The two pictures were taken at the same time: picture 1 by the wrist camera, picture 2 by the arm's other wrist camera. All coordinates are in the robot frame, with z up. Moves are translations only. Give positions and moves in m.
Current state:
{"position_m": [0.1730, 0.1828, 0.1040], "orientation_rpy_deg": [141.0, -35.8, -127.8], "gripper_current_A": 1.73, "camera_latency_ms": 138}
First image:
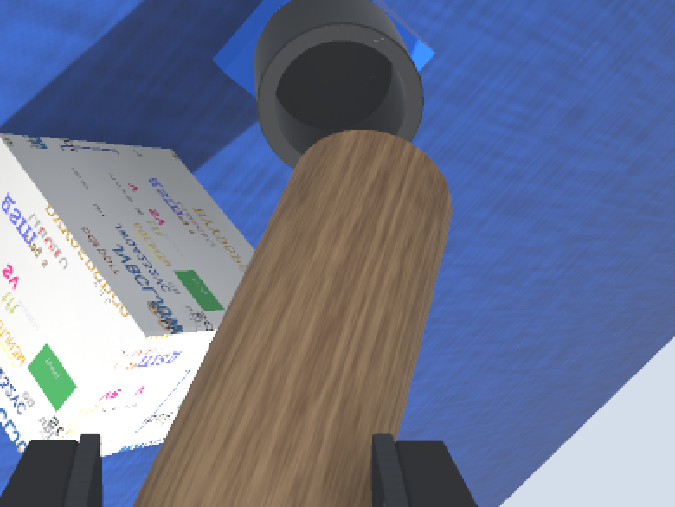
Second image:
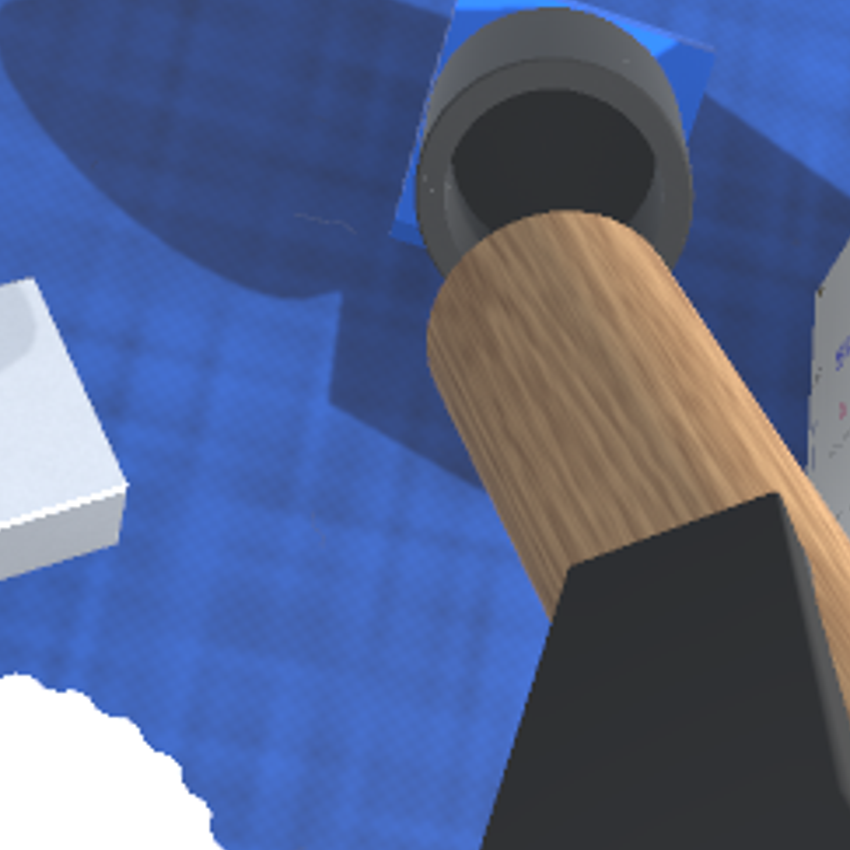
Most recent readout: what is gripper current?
1.73 A
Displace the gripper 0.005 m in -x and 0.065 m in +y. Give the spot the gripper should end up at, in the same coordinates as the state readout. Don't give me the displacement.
[0.1680, 0.2478, 0.1040]
